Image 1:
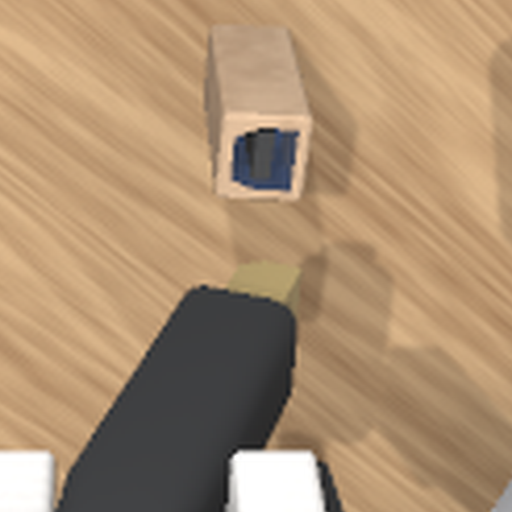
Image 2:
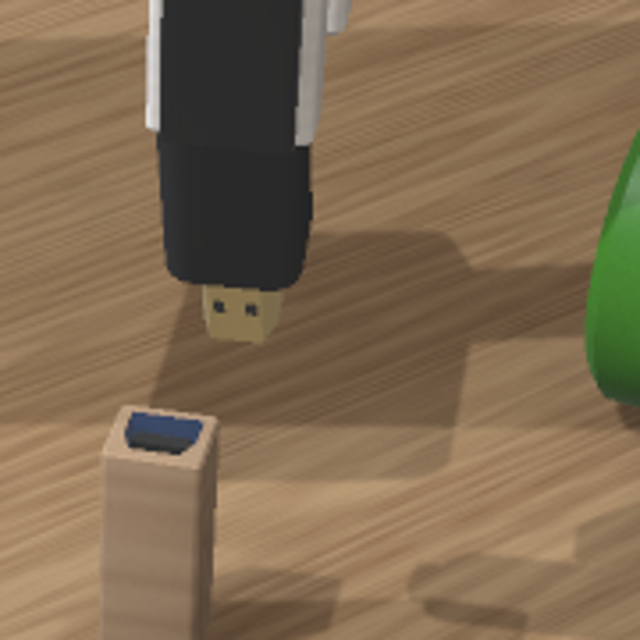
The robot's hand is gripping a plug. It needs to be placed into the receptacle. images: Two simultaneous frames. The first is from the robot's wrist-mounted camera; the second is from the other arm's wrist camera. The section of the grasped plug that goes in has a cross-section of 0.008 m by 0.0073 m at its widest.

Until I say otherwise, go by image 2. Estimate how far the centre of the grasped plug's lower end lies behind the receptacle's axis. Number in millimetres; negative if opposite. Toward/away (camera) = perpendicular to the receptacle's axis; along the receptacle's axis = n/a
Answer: -1
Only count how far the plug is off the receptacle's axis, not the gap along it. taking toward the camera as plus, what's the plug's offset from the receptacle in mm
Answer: +1 mm
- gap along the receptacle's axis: 16 mm
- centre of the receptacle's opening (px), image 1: (263, 159)
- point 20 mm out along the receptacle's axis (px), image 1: (280, 244)
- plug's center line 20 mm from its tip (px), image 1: (215, 385)
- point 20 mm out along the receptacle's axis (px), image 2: (166, 275)
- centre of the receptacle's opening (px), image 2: (161, 433)
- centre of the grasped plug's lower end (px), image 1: (268, 290)
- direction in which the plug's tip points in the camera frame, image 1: [0.36, -0.55, 0.75]
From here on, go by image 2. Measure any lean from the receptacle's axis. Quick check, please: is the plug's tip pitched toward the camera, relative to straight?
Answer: No
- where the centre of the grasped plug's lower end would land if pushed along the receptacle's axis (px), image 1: (256, 220)
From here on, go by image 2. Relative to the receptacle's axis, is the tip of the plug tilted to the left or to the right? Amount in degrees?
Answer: 3° right
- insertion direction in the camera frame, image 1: [0.00, -0.60, 0.80]
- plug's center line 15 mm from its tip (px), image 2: (238, 223)
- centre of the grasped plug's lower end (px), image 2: (241, 315)
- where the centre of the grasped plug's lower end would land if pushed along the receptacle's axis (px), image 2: (235, 443)
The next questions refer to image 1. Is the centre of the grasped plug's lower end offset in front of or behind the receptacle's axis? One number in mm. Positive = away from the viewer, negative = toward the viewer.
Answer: 8
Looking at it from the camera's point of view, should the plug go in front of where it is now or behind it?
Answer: front
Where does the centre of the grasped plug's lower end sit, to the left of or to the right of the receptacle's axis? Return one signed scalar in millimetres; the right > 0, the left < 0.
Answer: -2
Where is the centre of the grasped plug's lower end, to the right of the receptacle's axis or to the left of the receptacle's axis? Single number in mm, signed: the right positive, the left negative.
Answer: -2
